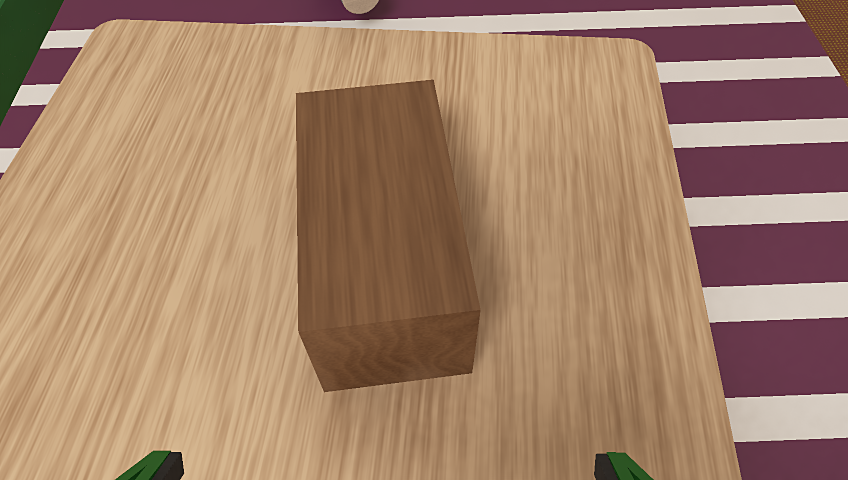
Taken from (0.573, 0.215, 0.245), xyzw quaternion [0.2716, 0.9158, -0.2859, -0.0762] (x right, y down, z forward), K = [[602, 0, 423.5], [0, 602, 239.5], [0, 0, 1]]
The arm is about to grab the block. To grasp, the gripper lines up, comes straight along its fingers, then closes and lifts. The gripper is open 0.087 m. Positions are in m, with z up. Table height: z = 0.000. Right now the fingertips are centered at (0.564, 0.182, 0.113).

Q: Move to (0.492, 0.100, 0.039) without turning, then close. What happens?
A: A finger hits the block on the way in.

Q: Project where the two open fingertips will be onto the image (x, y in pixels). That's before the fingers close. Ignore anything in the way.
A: (341, 241) and (552, 240)

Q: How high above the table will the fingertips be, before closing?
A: 0.039 m
